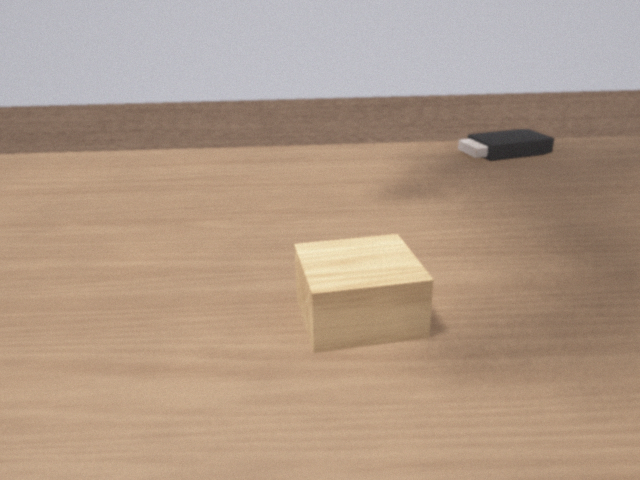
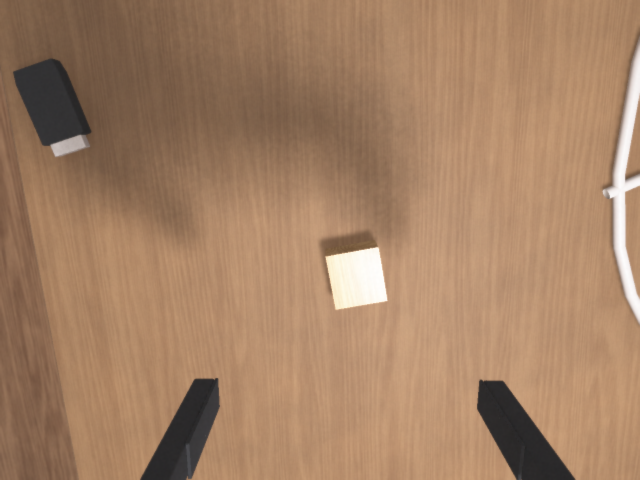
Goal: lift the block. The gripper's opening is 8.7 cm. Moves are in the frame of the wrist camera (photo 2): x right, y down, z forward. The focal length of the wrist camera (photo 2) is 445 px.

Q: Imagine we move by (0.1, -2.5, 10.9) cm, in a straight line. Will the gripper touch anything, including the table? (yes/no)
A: yes

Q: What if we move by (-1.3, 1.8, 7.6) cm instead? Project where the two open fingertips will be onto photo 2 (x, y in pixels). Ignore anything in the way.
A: (226, 375) and (397, 376)

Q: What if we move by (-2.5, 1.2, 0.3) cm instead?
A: (148, 425) and (401, 427)
